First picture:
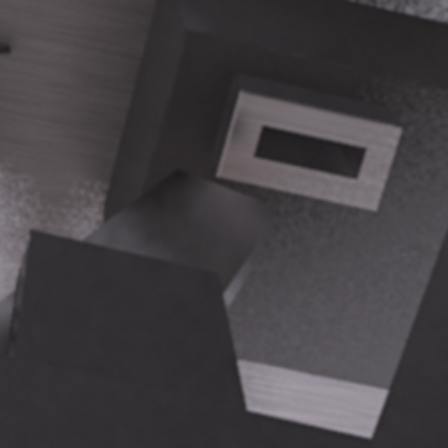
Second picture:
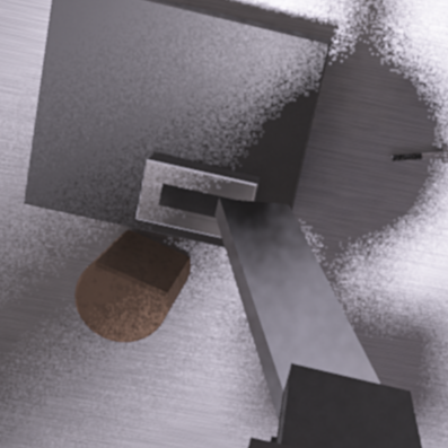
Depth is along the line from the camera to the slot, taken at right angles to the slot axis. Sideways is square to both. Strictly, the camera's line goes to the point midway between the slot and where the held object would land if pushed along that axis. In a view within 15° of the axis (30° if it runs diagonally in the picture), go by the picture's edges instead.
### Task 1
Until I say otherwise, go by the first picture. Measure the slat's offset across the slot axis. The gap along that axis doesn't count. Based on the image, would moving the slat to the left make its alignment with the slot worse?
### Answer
Yes
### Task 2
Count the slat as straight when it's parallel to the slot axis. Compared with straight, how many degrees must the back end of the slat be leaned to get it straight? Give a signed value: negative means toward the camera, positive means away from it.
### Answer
+21°
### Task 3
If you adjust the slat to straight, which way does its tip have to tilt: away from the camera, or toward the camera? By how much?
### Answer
Toward the camera, 21 degrees
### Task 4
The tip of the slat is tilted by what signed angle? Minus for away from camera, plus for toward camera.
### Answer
-21°
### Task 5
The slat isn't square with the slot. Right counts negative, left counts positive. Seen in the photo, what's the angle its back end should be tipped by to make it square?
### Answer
-12°
